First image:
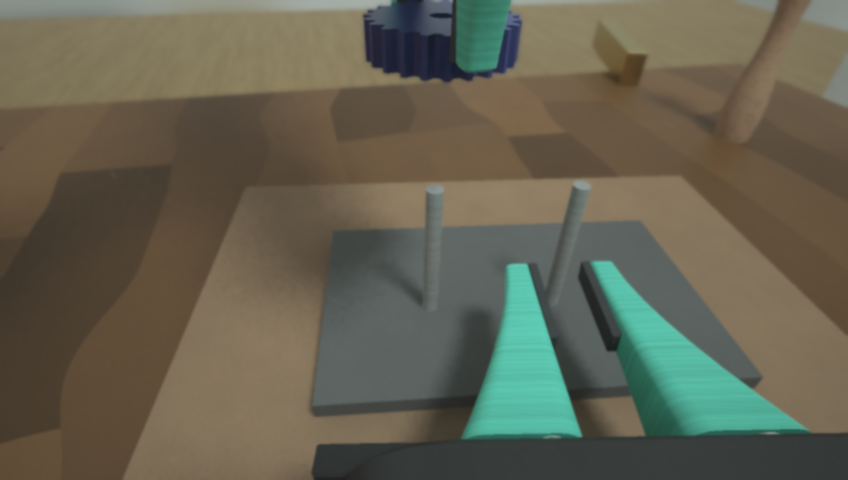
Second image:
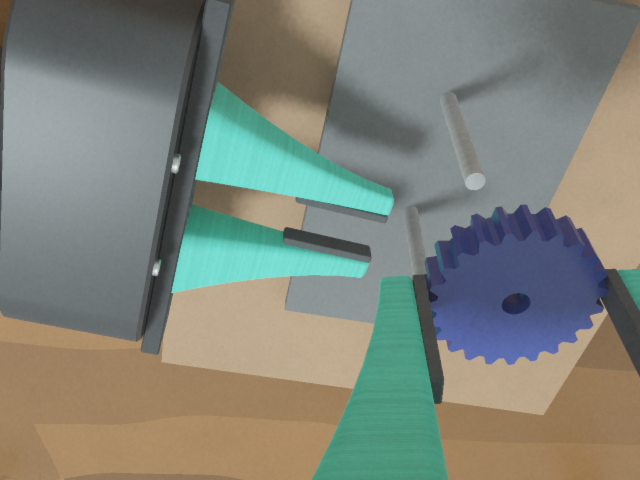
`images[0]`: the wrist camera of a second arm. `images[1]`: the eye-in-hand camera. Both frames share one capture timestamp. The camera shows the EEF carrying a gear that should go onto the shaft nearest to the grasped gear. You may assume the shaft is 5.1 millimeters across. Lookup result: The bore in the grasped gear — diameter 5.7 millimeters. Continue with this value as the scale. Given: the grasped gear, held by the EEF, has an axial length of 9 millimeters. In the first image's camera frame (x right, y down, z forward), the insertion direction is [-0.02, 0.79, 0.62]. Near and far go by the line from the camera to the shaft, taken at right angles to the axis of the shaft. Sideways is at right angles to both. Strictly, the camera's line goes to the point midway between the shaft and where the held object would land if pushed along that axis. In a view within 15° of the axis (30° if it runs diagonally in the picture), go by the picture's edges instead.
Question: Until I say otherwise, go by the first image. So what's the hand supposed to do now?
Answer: It's lined up and straight, so push it straight on.
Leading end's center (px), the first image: (440,56)
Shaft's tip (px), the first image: (434,189)
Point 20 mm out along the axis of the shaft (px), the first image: (437,123)
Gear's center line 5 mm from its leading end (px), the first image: (441,34)
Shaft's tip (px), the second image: (475,181)
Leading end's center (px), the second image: (506,275)
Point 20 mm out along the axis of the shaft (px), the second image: (490,228)
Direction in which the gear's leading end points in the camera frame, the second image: [0.01, -0.60, 0.80]
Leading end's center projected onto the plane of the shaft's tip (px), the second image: (475,181)
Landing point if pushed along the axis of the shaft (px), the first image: (434,189)
